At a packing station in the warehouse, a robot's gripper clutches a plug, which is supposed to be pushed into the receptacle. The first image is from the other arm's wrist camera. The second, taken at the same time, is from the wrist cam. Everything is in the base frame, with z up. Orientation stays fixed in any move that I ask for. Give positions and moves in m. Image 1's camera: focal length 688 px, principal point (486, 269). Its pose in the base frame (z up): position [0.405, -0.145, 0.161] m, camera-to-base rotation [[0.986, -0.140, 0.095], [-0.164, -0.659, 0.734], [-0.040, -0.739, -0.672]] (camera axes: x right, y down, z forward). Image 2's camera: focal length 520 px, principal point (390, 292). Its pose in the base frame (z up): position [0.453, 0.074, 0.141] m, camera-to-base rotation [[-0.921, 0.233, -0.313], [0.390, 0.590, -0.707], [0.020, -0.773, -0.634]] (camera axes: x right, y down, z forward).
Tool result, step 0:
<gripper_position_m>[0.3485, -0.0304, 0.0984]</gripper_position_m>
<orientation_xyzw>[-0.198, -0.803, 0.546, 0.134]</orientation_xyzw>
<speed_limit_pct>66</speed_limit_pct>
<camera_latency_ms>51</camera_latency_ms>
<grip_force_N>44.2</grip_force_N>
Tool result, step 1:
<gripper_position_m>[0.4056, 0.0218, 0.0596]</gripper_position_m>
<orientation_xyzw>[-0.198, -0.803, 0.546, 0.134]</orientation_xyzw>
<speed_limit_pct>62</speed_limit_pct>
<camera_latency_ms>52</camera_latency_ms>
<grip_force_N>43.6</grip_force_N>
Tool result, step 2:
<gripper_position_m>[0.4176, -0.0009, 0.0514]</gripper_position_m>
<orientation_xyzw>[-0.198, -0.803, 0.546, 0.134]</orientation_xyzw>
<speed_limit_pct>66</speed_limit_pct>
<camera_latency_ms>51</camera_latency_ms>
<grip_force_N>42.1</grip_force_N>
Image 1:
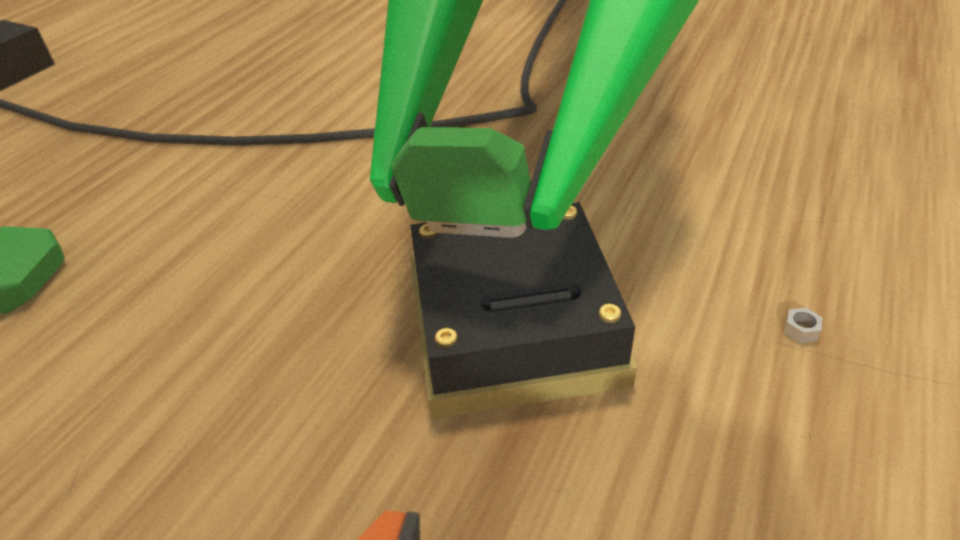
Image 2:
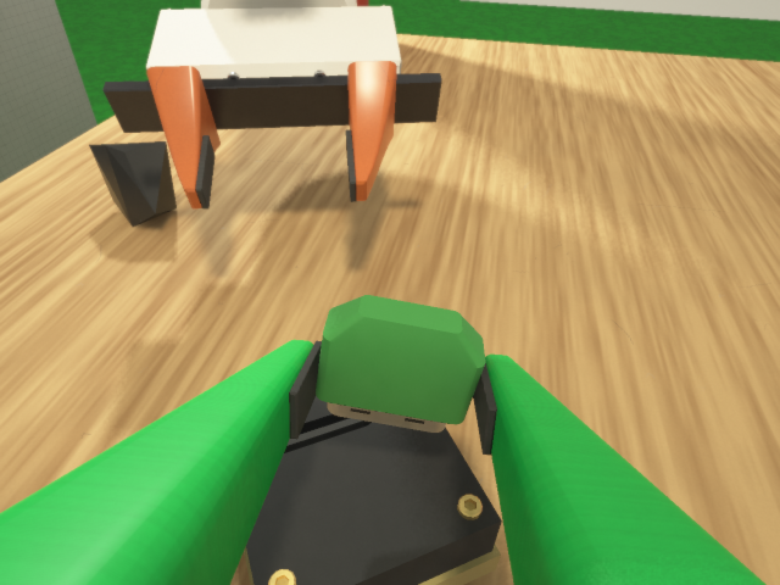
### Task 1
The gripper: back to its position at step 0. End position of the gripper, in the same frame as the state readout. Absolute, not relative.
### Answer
[0.3485, -0.0304, 0.0984]
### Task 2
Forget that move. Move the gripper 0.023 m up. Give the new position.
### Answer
[0.4176, -0.0009, 0.0744]
